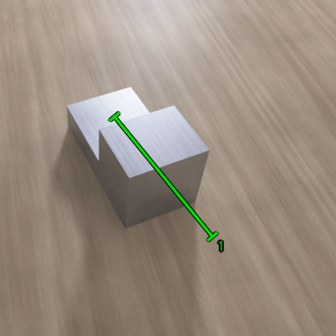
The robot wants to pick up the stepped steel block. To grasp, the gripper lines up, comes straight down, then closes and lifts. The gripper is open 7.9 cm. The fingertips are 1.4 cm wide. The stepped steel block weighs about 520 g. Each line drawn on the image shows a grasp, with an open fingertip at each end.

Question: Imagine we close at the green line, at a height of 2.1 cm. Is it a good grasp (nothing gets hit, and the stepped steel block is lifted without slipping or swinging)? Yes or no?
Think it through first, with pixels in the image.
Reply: Open fingertips: (114, 116) and (212, 236)
Way in: clear.
The fingers overlap it by 1.6 cm from their tips.
Width at the pads: 3.0 cm
Once gripped, the pads press on it head-on.
Weight: about 520 g
Center of mass: (135, 153), 1.3 cm horizontally from the middle of where it's gripped
The pads can hold that.
Answer: Yes
